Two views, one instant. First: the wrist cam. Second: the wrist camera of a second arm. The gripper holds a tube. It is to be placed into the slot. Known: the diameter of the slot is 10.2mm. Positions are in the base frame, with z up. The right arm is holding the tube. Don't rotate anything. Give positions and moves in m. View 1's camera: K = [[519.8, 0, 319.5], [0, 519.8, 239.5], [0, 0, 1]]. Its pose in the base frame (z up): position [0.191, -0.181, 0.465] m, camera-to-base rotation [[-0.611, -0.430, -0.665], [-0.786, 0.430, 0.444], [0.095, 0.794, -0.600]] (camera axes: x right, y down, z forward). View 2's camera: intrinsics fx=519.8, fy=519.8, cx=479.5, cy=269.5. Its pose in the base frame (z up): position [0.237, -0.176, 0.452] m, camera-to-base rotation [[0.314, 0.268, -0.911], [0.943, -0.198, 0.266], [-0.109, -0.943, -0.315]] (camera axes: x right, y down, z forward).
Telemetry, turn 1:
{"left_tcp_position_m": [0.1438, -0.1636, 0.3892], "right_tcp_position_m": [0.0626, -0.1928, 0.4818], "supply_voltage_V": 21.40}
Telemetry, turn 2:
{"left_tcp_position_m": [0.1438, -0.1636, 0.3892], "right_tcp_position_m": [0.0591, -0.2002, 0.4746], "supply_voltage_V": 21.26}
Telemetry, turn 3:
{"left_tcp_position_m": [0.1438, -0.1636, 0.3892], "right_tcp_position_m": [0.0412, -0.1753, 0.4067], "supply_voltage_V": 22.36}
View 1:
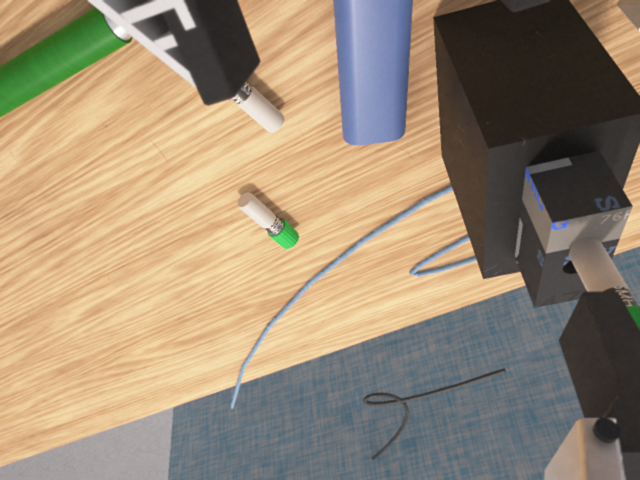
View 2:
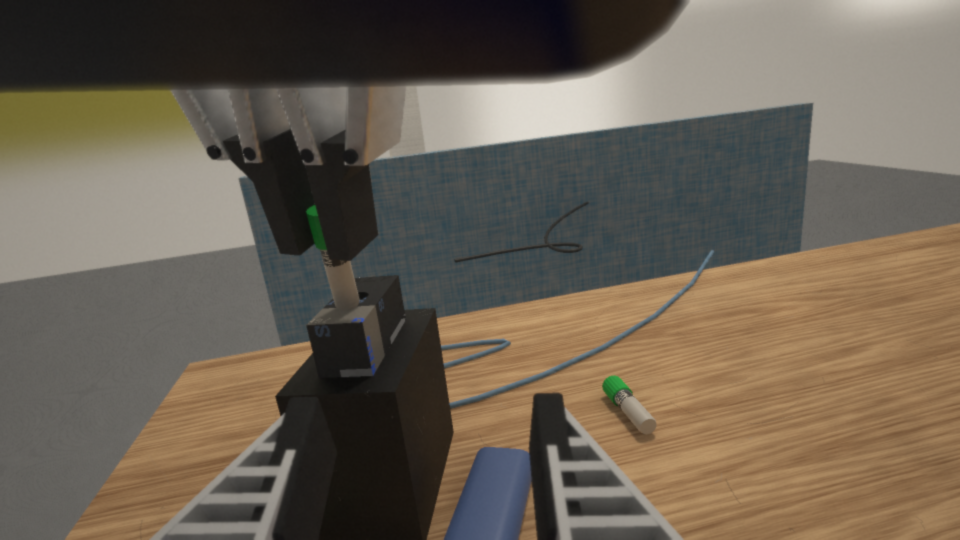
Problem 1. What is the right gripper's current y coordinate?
-0.1753 m

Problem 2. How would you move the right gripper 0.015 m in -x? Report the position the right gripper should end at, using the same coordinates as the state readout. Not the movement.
[0.0262, -0.1753, 0.4067]
